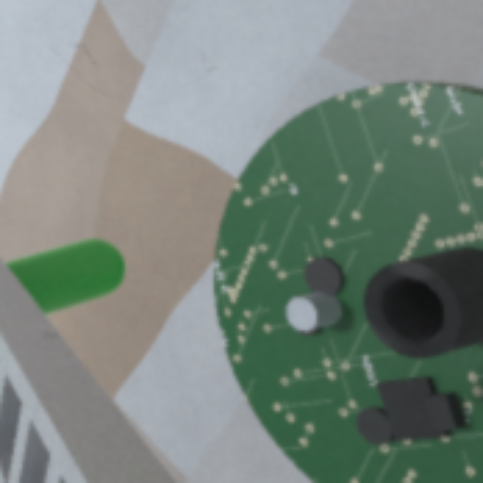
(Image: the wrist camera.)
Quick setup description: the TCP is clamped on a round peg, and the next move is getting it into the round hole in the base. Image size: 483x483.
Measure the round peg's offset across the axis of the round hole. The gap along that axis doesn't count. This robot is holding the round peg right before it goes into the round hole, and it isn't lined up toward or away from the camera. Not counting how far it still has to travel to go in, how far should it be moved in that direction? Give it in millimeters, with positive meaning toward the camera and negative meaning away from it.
+17 mm
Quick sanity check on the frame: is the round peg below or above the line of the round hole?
Above
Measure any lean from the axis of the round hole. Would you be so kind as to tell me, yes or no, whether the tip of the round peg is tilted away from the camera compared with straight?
No
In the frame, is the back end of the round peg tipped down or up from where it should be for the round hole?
down
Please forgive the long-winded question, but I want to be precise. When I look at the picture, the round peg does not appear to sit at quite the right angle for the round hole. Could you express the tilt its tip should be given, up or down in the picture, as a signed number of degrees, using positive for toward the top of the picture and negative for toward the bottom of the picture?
-4.3°
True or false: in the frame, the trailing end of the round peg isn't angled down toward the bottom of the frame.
False
